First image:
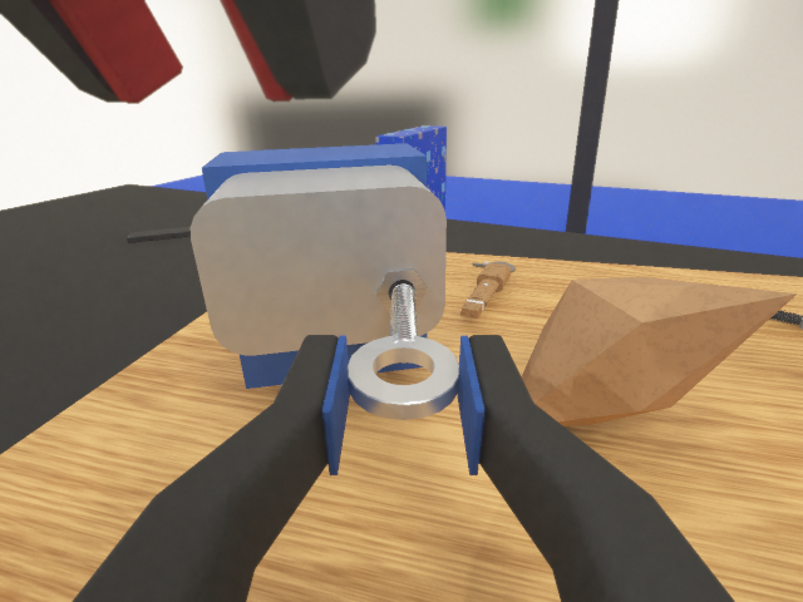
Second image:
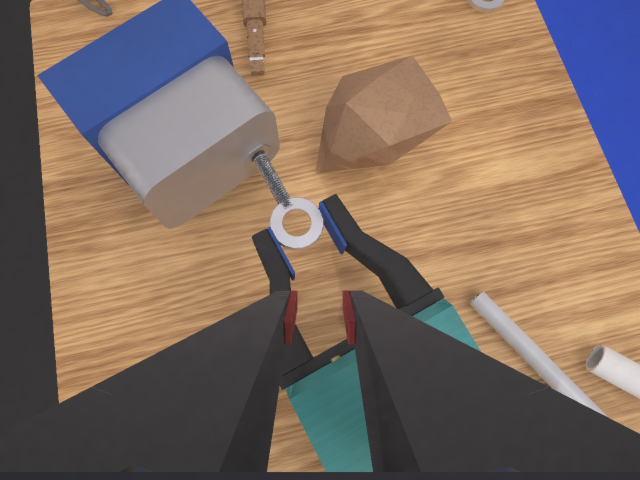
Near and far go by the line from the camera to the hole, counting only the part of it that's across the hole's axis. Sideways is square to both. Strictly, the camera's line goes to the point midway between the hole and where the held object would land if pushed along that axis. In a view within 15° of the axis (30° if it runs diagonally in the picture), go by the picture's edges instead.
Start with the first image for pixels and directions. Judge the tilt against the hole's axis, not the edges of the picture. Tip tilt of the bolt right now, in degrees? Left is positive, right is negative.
-11°
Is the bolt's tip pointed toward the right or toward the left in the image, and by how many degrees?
Toward the right, 11°
